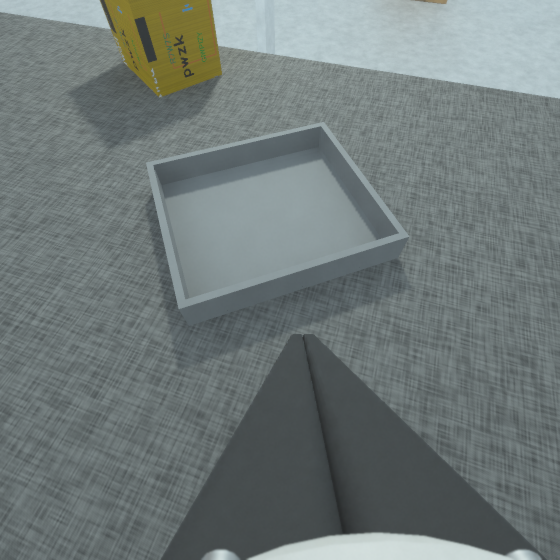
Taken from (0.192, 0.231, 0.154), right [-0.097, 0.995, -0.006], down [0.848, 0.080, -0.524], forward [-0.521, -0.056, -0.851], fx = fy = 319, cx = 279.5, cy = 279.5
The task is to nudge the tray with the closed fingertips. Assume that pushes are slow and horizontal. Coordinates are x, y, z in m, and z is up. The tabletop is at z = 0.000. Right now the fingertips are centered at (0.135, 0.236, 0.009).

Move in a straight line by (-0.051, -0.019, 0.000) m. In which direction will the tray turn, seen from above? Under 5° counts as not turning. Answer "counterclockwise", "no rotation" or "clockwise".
no rotation

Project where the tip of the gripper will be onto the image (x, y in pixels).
(274, 250)
